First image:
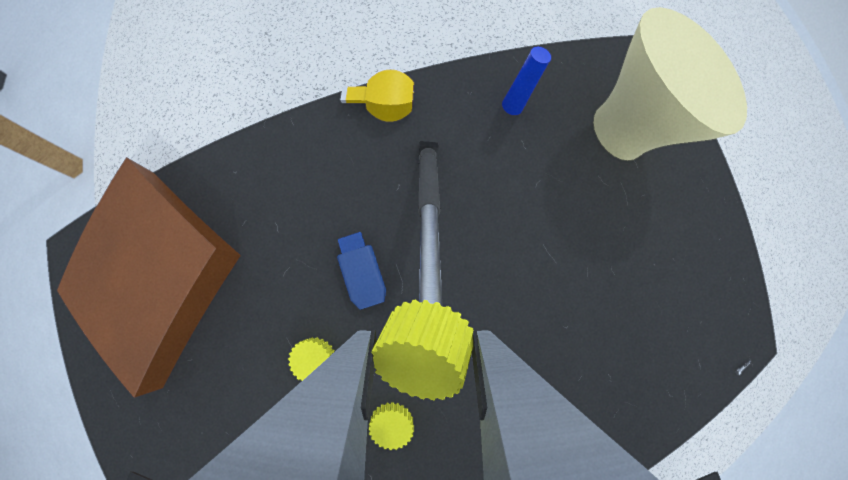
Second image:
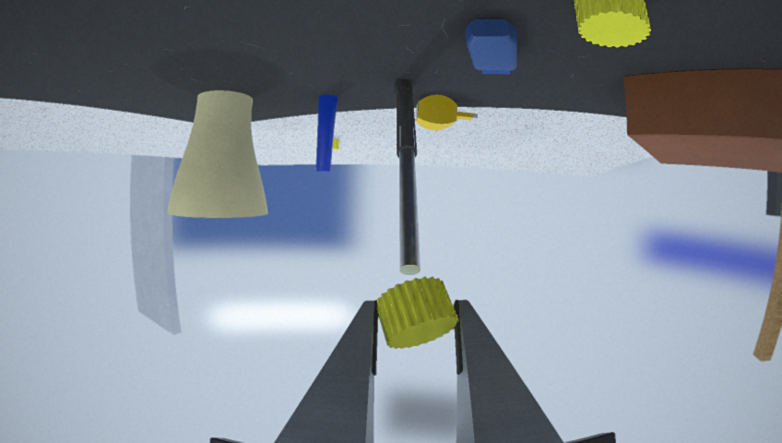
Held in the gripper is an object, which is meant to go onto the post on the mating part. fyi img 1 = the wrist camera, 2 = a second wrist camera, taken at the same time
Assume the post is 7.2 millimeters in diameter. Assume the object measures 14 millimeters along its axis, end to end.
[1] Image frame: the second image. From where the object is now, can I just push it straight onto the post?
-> No. Swing the object's rear end 16° left, pivoting on its leading end. Move the object 3 mm closer to the camera. Then push it straight on.
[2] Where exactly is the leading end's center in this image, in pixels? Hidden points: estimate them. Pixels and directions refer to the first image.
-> x=431, y=332
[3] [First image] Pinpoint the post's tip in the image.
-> x=430, y=317
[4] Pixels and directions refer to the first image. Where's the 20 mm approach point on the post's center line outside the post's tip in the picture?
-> x=431, y=373
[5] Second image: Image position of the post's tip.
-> x=410, y=270
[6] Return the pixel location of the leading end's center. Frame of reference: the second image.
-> x=410, y=295
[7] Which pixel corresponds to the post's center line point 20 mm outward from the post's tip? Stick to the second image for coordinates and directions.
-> x=411, y=325
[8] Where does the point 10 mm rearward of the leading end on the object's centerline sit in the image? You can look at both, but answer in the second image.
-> x=419, y=322
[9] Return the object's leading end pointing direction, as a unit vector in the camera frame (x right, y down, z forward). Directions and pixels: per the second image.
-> [-0.27, -0.75, 0.60]
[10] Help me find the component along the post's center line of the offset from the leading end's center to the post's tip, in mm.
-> 8 mm
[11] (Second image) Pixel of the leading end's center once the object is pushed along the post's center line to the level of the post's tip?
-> x=409, y=274
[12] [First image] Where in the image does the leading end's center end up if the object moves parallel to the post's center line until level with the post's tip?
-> x=431, y=310
